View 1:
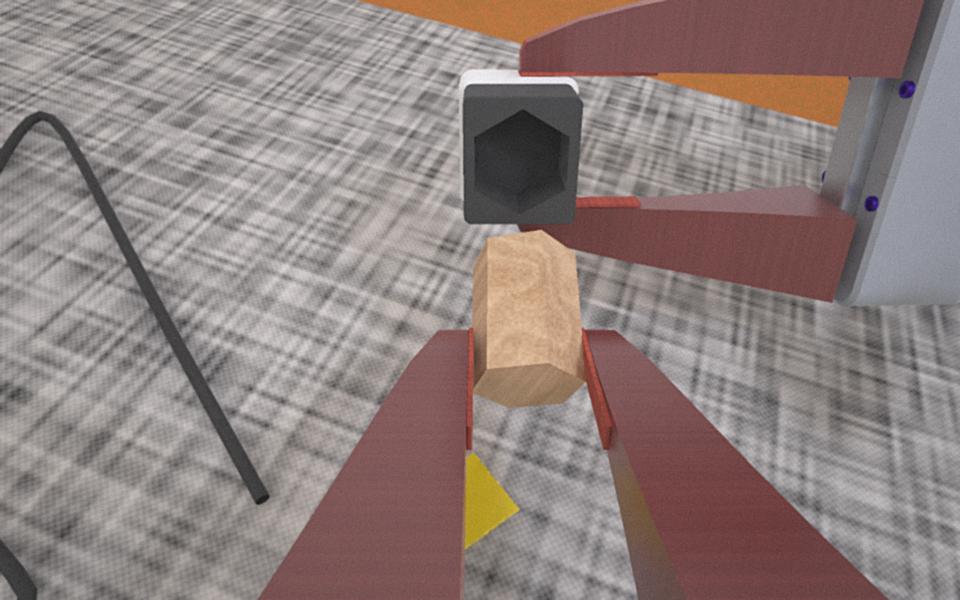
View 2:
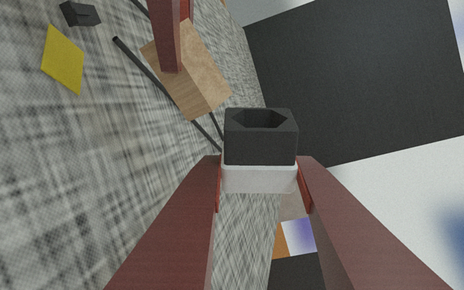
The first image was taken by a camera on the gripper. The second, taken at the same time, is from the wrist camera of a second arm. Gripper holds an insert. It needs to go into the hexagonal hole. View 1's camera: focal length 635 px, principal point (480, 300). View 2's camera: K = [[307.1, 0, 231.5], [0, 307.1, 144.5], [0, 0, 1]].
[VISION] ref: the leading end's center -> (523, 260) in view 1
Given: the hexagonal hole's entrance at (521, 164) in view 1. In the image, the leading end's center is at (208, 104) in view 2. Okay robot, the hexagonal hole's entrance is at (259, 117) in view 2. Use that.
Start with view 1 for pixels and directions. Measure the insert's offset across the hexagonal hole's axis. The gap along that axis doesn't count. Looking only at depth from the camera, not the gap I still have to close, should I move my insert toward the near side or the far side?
Toward the near side.

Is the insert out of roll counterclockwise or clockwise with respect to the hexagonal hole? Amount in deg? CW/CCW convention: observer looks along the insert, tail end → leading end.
Clockwise, 16°

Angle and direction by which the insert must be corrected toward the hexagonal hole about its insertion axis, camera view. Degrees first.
16° counterclockwise

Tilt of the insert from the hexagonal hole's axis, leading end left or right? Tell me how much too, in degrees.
Right, 6°

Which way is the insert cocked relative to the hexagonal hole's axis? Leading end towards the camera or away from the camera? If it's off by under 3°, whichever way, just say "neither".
Towards

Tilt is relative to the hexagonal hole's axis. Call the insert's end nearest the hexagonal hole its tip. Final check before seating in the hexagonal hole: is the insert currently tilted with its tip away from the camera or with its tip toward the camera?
It is tilted with its tip 30° toward the camera.

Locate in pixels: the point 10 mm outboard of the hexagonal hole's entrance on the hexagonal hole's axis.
(523, 175)

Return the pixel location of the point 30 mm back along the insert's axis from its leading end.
(526, 355)

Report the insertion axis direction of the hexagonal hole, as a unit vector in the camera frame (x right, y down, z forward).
[0.00, -0.48, 0.88]

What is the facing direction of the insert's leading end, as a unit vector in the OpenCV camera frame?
[0.01, -0.85, 0.52]

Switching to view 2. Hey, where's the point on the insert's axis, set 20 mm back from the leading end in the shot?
(186, 69)

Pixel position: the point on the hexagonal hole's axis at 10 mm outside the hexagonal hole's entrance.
(260, 99)

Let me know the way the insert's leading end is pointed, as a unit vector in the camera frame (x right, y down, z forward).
[0.50, 0.78, 0.38]

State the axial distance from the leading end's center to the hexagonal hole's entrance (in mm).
7.3 mm

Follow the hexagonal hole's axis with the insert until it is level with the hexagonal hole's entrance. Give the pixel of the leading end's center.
(209, 118)

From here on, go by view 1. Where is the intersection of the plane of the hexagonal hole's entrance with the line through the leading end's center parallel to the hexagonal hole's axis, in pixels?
(521, 250)

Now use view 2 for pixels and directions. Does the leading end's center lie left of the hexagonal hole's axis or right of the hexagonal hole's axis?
Left

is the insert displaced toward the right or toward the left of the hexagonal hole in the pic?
toward the left

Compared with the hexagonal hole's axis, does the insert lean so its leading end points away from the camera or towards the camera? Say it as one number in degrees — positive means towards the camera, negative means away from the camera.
1
